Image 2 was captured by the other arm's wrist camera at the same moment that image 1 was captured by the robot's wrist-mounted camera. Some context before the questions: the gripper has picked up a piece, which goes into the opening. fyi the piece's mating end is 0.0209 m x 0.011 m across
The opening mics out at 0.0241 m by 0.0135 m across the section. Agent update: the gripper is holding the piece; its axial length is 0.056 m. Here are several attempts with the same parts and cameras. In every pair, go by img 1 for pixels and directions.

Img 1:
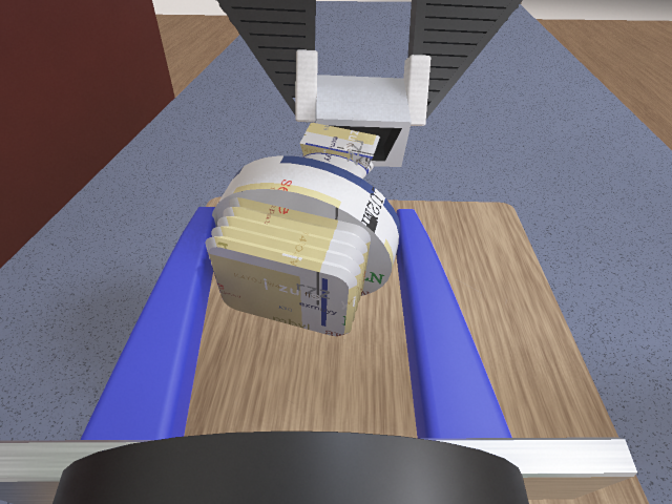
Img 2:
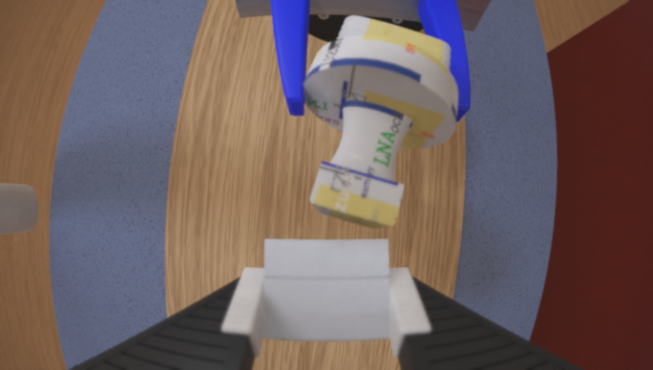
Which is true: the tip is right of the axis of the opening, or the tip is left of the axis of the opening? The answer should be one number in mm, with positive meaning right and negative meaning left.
-5.1
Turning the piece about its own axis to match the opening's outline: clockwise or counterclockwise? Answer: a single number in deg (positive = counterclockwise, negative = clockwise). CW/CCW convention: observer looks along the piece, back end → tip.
-1.2
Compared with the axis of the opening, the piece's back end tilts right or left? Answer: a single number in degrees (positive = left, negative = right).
16.3
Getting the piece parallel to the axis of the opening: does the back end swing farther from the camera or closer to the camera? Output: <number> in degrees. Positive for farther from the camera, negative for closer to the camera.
2.8
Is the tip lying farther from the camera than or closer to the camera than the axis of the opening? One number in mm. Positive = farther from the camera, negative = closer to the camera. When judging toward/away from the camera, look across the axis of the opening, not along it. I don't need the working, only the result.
-5.5

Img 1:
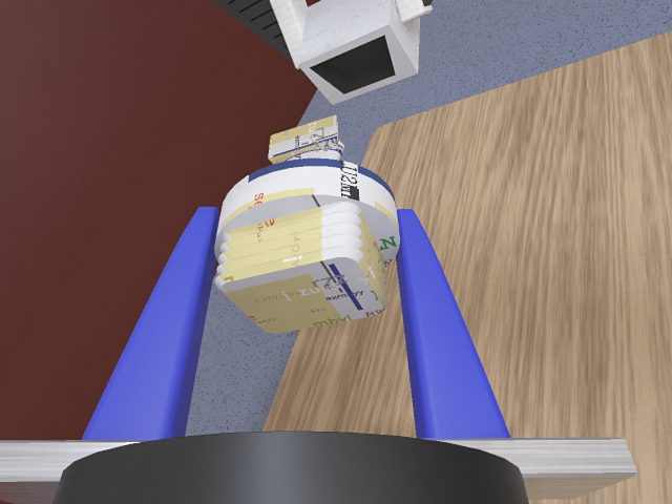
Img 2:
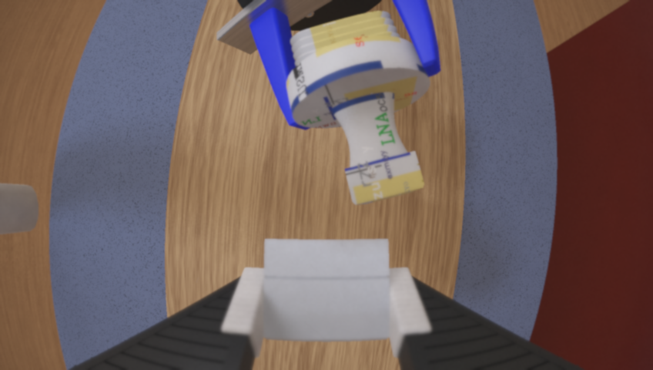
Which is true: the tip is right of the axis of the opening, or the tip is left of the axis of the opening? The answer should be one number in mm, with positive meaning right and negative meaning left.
-11.0
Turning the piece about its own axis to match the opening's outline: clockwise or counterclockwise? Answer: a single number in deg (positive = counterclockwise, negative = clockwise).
11.9
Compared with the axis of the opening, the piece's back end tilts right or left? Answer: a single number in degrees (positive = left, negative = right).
-5.1
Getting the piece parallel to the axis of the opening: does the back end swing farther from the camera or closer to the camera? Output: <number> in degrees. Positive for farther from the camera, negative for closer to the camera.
14.1
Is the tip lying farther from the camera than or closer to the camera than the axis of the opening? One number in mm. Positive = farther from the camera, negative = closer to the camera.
16.0

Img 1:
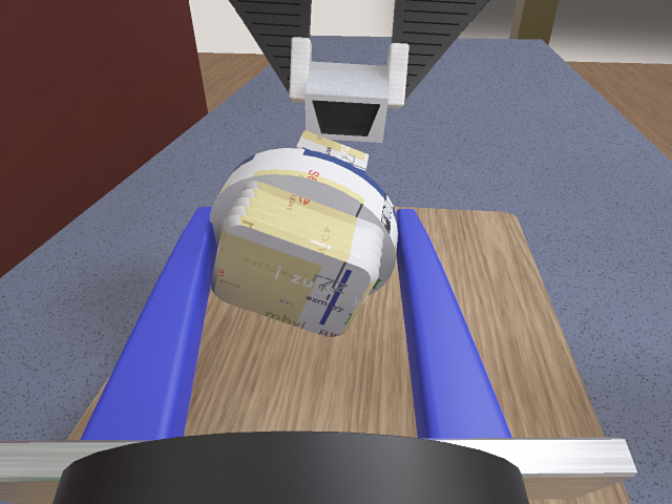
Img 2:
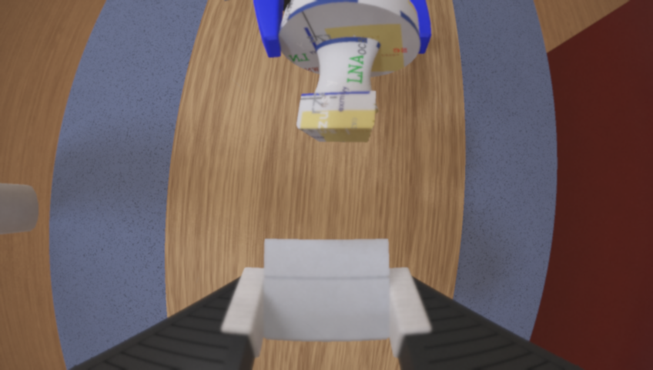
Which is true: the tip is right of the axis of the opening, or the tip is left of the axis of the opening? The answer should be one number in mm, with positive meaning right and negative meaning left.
-3.5
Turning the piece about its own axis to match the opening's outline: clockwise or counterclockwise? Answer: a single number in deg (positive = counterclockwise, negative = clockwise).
15.7
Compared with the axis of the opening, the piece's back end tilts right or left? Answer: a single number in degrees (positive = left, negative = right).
6.5
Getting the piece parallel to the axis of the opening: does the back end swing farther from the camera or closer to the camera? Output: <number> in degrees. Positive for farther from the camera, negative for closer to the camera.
6.2
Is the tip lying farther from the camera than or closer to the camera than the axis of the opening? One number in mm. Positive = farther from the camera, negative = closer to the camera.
-4.7

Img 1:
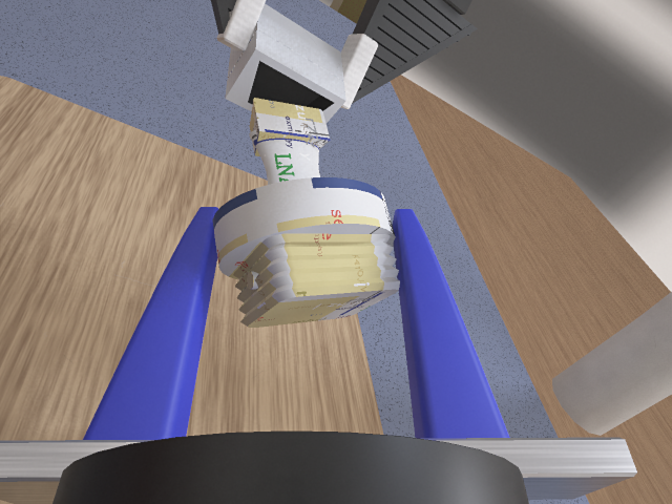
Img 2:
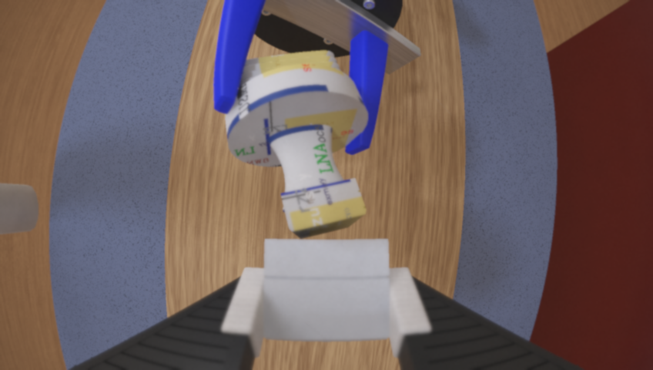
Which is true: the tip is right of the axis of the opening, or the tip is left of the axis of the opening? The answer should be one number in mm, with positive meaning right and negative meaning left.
-1.4
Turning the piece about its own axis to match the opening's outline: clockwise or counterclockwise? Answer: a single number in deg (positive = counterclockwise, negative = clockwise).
-8.2
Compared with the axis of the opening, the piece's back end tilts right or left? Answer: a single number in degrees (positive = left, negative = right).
-10.5
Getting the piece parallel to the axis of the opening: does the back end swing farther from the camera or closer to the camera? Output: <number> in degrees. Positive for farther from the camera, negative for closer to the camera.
-13.1
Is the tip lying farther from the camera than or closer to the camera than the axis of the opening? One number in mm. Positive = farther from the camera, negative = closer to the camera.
2.0

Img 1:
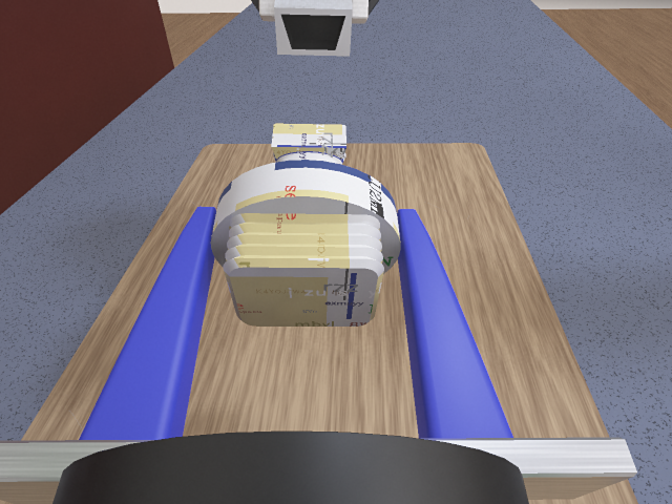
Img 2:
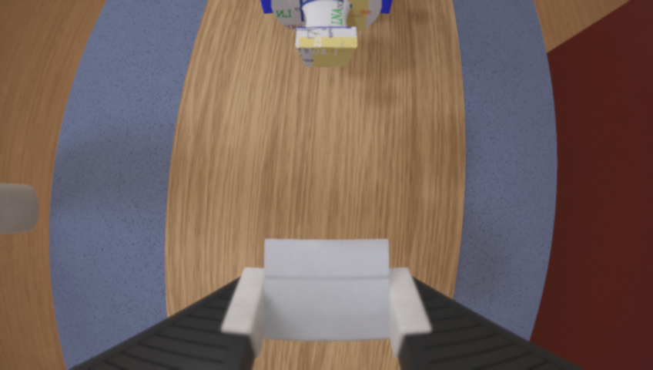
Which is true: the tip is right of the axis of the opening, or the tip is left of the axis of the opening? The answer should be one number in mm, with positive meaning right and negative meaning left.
0.0
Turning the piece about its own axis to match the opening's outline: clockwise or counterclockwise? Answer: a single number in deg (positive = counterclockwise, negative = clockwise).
0.0
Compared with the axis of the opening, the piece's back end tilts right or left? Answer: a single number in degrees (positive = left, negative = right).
0.0
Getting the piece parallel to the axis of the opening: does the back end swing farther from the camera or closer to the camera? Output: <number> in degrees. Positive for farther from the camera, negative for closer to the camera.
0.0
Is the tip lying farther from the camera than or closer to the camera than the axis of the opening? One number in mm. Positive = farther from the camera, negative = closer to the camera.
0.0
